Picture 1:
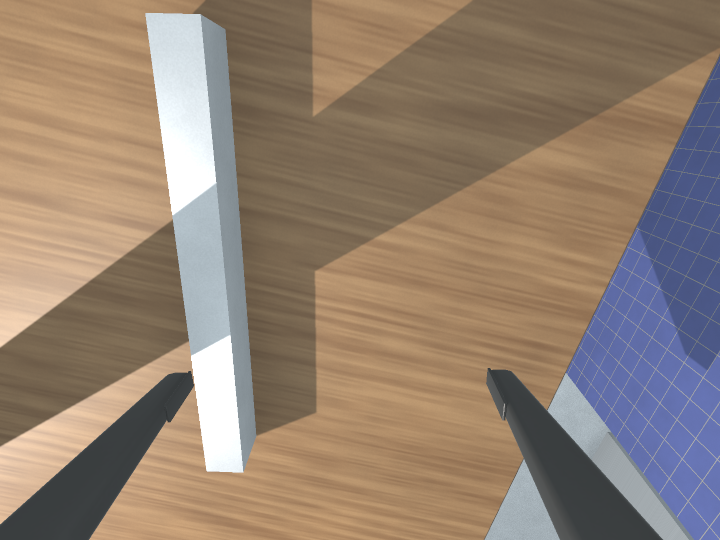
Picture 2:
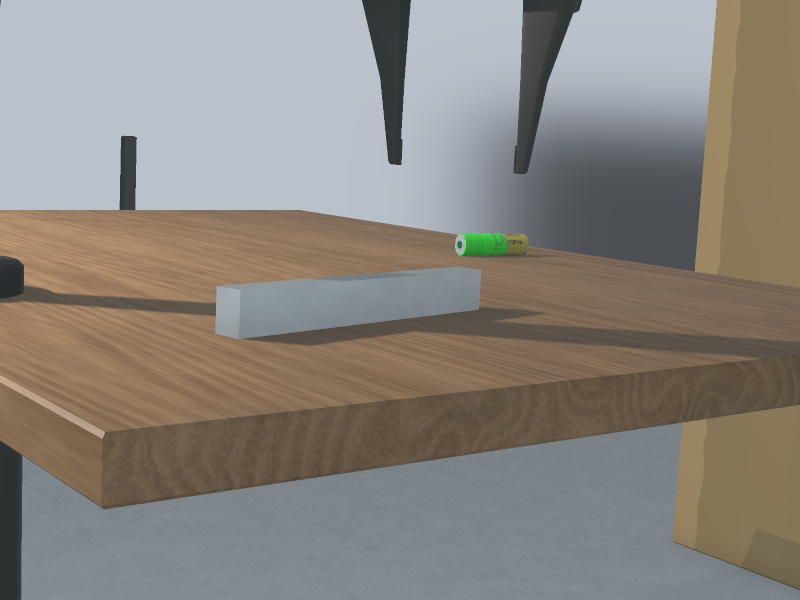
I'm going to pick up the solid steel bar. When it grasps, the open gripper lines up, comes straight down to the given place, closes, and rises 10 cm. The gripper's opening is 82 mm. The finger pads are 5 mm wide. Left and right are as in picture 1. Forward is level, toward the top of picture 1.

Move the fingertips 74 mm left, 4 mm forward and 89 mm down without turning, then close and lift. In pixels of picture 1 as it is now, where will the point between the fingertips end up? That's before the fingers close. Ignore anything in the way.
[197, 258]

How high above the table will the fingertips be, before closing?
7 mm

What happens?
It's held firmly, and lifts cleanly.

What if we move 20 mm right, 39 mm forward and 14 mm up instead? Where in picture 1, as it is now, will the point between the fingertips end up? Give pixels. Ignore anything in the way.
[423, 263]

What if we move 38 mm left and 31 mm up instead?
[145, 462]

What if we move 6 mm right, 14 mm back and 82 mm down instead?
[363, 300]

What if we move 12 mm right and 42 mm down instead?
[379, 311]

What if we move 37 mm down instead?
[345, 316]

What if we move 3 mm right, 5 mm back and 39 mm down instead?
[354, 326]

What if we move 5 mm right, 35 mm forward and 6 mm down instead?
[355, 251]
